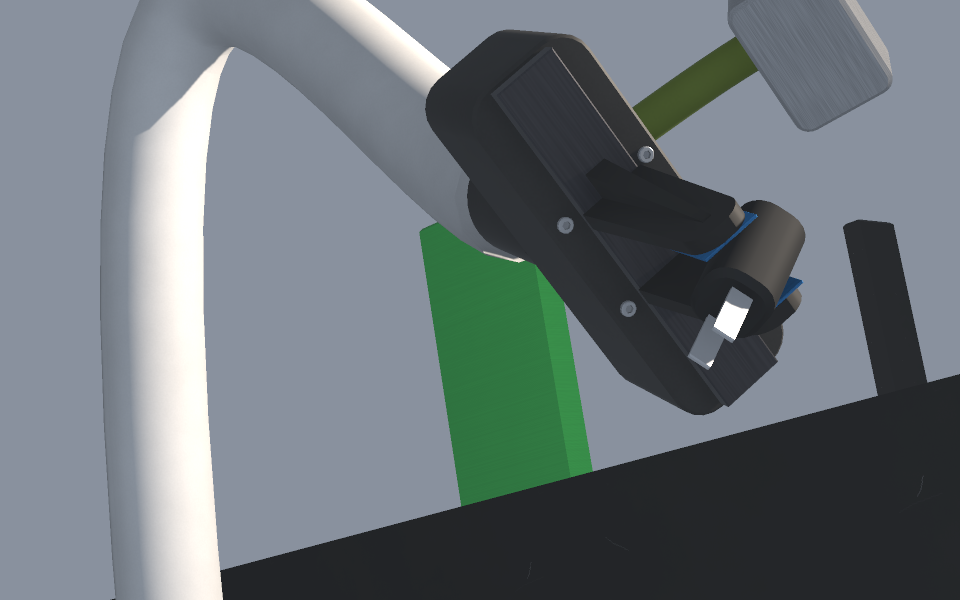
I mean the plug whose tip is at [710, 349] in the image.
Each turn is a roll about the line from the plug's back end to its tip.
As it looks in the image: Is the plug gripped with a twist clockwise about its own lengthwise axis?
no
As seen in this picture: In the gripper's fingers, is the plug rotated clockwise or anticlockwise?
anticlockwise
